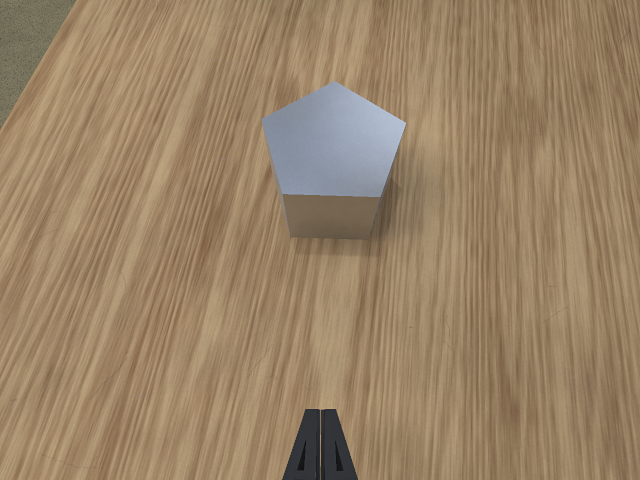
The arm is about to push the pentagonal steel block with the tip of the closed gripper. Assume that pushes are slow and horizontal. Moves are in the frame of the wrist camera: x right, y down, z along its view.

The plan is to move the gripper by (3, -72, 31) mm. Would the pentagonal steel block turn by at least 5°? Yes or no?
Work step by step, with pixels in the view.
The push goes from (320, 416) to (328, 188).
In the view, it goes mostly up.
The center of mass is at (331, 168). Projected to the push's height, it's at (332, 153).
The push's line passes through the center of mass.
Pushing up, through the center of mass, slides it with almost no turn.
Answer: No

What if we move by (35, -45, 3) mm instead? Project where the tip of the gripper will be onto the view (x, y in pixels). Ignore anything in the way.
(436, 265)

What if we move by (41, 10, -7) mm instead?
(467, 463)
